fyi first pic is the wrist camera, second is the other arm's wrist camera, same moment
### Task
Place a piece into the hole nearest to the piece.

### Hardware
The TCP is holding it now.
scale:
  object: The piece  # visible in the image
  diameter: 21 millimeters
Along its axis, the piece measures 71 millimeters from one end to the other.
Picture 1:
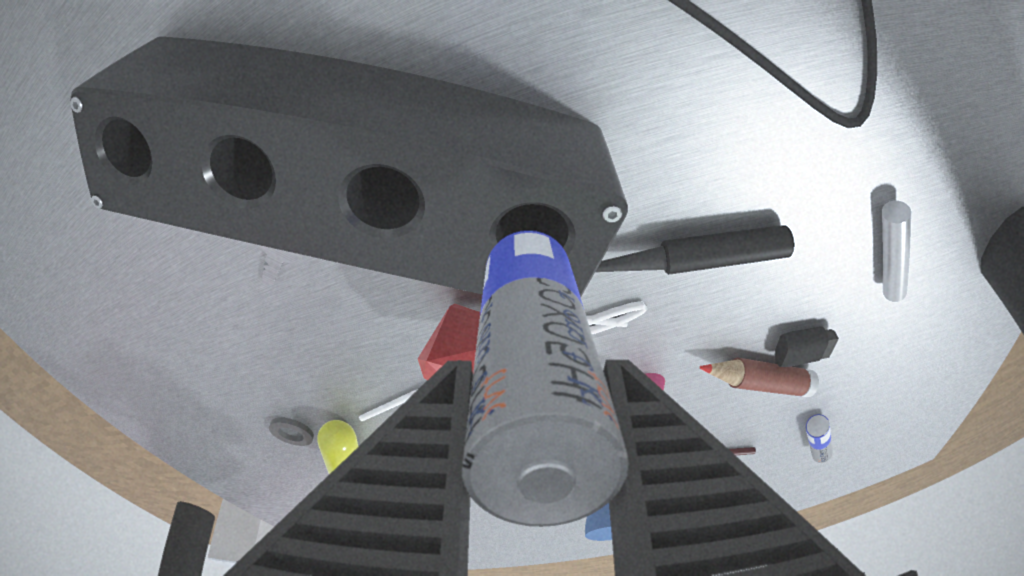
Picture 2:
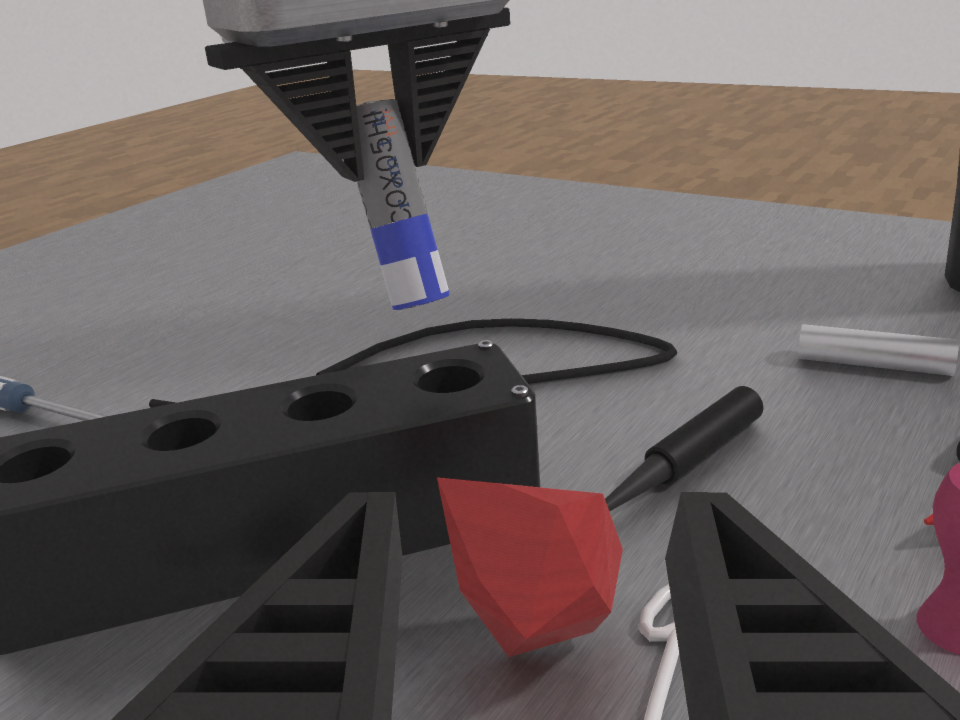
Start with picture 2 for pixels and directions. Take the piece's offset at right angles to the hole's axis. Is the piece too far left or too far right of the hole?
left

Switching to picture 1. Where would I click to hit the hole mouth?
(532, 238)

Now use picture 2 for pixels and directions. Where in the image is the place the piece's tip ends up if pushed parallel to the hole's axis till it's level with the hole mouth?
(428, 367)

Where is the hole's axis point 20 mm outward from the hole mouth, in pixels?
(443, 324)

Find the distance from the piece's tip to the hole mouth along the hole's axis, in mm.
26

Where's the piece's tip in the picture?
(421, 303)

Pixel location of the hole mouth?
(448, 375)

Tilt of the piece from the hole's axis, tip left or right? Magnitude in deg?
9 degrees right

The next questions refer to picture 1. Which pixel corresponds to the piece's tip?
(527, 270)

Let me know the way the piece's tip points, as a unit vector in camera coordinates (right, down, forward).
[0.00, -0.40, 0.92]

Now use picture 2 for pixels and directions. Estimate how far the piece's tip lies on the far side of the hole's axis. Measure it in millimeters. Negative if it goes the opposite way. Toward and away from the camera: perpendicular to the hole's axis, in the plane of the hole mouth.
8

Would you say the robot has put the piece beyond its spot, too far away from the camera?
Yes

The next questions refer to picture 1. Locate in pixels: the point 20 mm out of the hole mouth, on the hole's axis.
(534, 283)

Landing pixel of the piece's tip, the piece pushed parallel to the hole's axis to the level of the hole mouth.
(525, 211)

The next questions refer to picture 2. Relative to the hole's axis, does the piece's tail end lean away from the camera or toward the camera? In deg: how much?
18 degrees away

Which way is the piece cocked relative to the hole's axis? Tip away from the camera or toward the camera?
Toward

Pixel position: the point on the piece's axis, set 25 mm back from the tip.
(402, 234)

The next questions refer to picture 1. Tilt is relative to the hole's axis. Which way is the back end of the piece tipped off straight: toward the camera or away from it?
The back end is tipped toward the camera.

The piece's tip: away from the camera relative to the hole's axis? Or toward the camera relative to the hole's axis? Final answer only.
Toward

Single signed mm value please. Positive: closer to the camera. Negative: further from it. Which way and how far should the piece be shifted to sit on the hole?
-10
